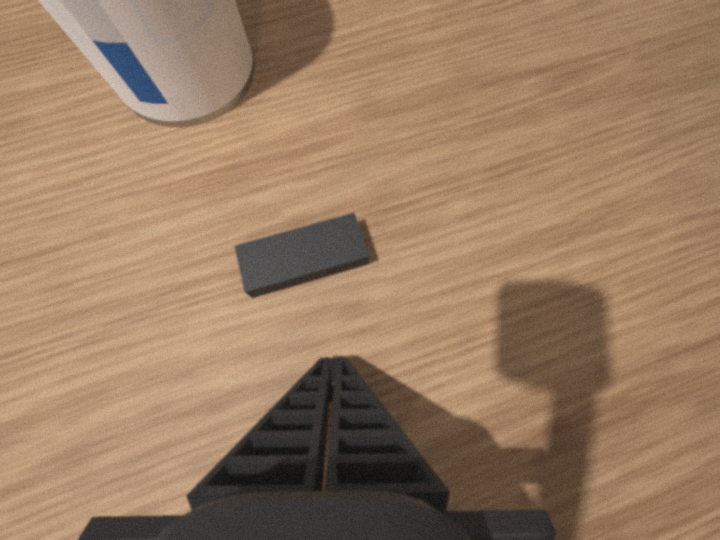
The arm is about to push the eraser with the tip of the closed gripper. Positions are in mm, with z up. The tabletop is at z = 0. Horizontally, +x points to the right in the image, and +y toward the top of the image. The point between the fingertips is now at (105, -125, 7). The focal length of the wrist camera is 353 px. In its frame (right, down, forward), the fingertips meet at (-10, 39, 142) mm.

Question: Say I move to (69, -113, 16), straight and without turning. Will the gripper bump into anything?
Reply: No.
